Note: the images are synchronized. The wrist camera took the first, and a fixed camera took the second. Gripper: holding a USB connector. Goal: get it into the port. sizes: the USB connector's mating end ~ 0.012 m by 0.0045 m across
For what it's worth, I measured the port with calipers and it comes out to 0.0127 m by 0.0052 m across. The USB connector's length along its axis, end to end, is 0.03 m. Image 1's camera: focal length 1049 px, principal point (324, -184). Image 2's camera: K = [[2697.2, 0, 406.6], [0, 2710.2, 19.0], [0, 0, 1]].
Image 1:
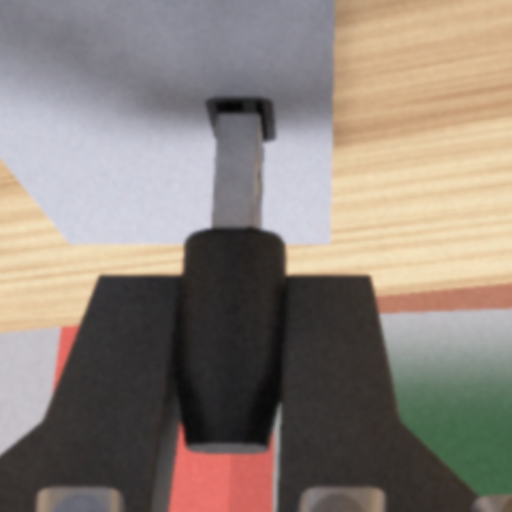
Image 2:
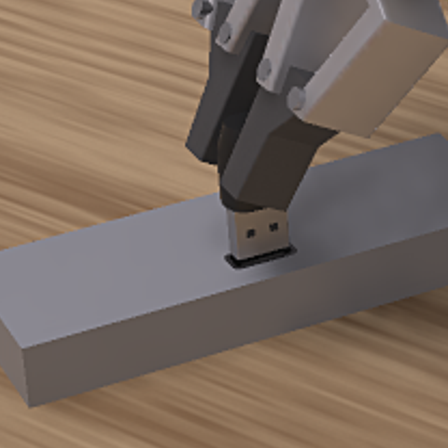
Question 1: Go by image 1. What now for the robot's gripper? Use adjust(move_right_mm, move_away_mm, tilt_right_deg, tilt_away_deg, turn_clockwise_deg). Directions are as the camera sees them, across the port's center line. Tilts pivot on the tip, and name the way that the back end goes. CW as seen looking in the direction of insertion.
adjust(0.0, -0.1, 0, 0, 0)
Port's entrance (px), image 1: (242, 120)
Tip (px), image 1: (241, 131)
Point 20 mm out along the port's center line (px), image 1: (233, 315)
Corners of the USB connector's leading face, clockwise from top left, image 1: (217, 112), (259, 112), (264, 148), (225, 148)
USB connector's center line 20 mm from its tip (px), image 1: (233, 328)
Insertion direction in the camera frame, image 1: [0.00, -0.82, 0.58]
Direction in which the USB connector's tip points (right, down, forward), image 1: [0.00, -0.81, 0.58]
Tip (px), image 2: (259, 249)
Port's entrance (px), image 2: (260, 254)
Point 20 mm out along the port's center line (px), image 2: (253, 169)
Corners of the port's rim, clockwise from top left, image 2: (228, 256), (283, 241), (293, 251), (237, 267)
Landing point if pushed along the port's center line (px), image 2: (260, 254)
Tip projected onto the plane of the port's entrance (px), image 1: (242, 121)
